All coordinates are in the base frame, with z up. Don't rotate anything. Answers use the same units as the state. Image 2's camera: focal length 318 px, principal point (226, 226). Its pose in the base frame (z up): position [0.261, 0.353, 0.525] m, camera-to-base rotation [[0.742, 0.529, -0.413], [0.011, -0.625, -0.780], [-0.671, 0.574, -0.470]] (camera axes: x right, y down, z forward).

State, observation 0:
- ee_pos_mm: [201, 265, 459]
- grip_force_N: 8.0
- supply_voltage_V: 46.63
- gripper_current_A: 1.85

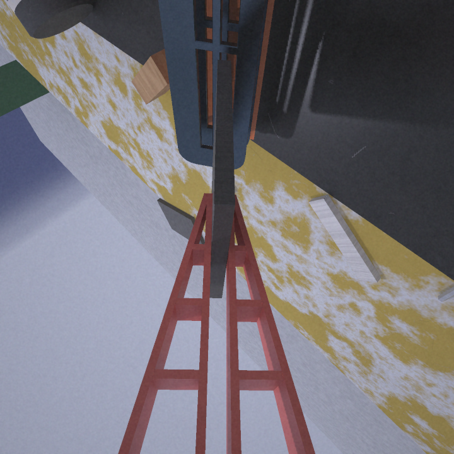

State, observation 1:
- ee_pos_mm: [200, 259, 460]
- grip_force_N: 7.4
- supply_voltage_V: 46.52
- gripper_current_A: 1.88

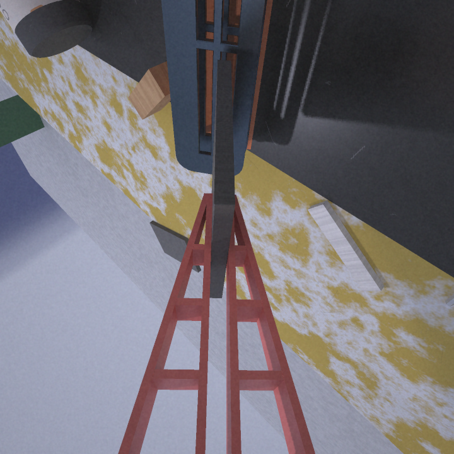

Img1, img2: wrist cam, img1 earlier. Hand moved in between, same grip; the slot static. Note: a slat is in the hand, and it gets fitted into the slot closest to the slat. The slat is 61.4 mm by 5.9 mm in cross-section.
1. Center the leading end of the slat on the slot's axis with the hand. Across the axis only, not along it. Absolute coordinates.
[200, 256, 460]

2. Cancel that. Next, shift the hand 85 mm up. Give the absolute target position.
[200, 259, 545]
